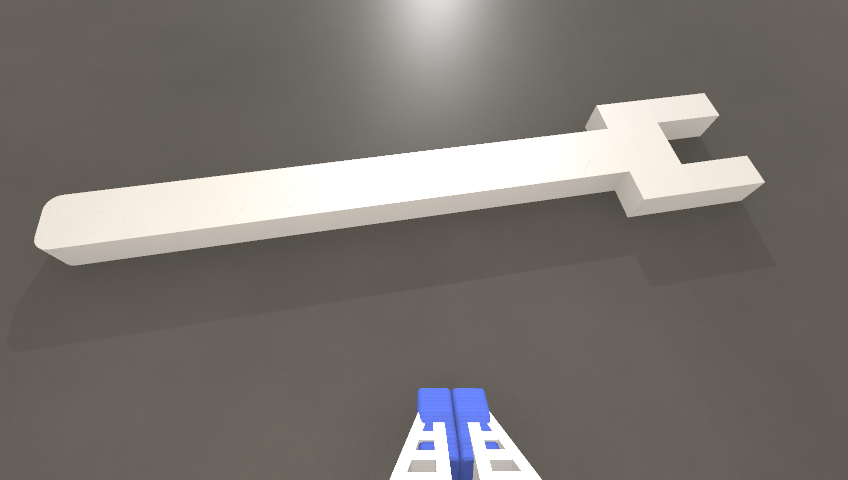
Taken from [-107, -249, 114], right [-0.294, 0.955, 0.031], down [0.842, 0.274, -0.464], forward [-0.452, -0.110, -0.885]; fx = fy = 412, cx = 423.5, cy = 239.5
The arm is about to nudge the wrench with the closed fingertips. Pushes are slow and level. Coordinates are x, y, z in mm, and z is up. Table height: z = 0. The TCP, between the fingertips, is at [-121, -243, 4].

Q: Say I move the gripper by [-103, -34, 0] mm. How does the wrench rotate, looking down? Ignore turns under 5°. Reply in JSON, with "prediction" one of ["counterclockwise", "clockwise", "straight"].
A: {"prediction": "clockwise"}
